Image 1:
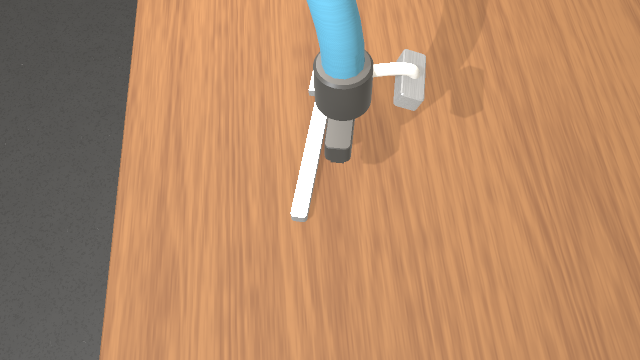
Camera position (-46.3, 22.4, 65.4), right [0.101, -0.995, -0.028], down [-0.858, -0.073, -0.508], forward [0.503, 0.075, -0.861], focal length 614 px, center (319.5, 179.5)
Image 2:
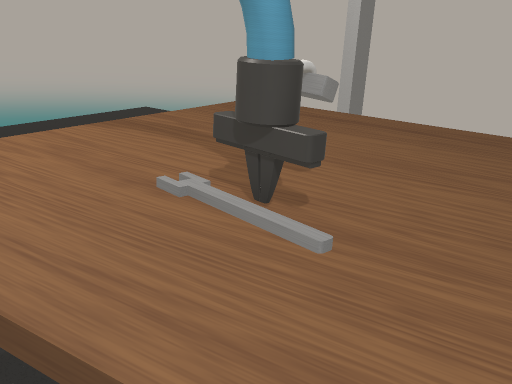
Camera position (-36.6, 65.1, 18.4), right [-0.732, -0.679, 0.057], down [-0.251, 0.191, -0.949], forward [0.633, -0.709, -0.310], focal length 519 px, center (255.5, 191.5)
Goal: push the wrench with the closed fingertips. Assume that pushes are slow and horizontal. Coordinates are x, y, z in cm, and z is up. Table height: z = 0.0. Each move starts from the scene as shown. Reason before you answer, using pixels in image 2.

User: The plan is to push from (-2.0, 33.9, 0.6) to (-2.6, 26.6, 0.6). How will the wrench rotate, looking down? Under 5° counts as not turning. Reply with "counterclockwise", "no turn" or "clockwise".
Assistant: Center of mass: (231, 204)
Path: (201, 216) to (257, 202)
Looking along the push, its line passes 1.1 cm right of the center of mass.
Pushing on the right turns it counterclockwise.
Answer: counterclockwise

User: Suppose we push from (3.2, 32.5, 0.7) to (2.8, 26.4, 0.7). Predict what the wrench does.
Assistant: Center of mass: (231, 204)
Path: (178, 198) to (222, 188)
Looking along the push, its line passes 4.3 cm left of the center of mass.
Pushing on the left turns it clockwise.
Answer: It slides, and turns clockwise by about 15° (seen from above).

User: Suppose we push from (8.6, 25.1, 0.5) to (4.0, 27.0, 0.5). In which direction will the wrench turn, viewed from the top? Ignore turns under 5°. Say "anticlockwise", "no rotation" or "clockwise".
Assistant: Center of mass: (231, 204)
Path: (197, 175) to (212, 187)
The line of the push goes through the center of mass.
That leaves almost no lever to turn it.
Answer: no rotation

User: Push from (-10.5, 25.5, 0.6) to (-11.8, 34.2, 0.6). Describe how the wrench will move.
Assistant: Center of mass: (231, 204)
Path: (325, 221) to (277, 249)
Looking along the push, its line passes 9.6 cm left of the center of mass.
Pushing on the left turns it clockwise.
Answer: It slides, and turns clockwise by about 20° (seen from above).

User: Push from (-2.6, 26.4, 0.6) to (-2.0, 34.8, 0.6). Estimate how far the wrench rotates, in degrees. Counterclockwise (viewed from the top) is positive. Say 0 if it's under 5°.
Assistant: Center of mass: (231, 204)
Path: (258, 202) to (194, 218)
Looking along the push, its line passes 1.1 cm left of the center of mass.
Pushing on the left turns it clockwise.
Answer: -22
